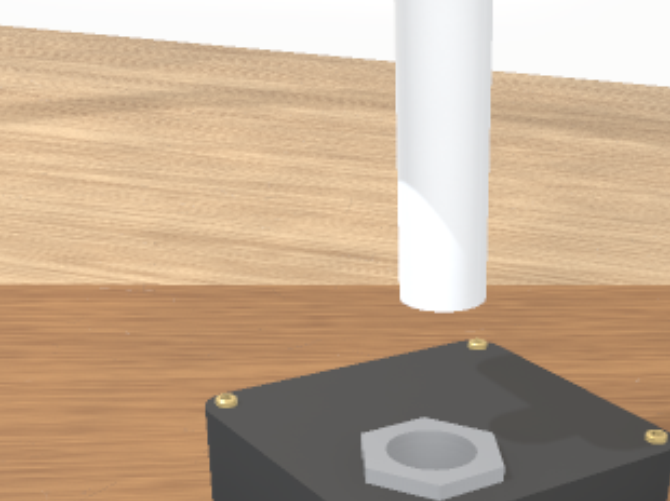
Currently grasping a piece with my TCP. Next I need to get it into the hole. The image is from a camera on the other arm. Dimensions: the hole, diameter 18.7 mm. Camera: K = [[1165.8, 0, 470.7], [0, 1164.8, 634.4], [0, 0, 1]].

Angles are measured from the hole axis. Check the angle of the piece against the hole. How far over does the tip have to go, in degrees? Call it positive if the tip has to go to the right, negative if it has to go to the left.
-2°
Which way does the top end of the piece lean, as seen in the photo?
Left
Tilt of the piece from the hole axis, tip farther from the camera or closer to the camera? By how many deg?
1° farther
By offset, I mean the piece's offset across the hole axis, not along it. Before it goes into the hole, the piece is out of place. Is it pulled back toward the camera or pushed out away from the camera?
Pushed out
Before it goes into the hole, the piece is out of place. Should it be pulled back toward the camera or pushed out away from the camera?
Pulled back
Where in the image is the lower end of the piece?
(442, 296)
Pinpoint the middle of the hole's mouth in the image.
(431, 449)
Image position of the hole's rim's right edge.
(477, 451)
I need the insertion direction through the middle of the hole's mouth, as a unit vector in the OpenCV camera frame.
[-0.05, 0.82, 0.56]
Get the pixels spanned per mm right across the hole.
4.9
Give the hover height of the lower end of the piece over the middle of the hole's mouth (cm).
3.0
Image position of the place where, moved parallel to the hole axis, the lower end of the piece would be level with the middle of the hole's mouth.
(437, 436)
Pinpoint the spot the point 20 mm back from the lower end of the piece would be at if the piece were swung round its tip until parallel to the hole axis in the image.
(447, 189)
